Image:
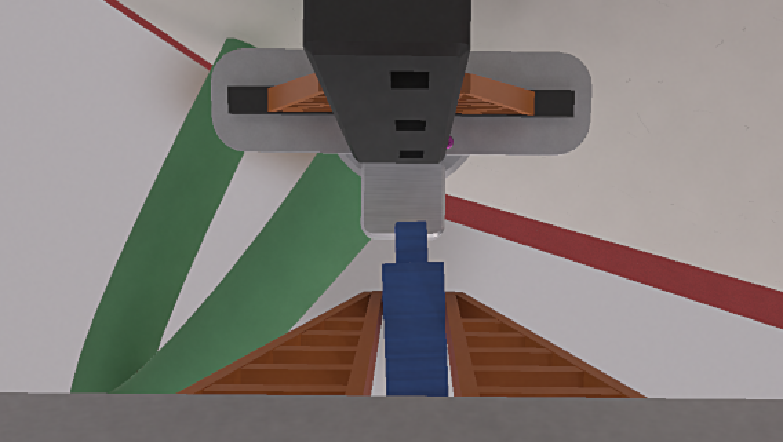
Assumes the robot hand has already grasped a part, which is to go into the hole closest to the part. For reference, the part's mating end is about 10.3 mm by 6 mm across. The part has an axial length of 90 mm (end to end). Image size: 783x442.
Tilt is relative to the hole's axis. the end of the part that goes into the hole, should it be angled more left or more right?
right
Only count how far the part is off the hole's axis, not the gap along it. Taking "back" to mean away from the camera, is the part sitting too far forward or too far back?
too far back
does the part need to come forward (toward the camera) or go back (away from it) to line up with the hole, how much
forward, 4.5 mm
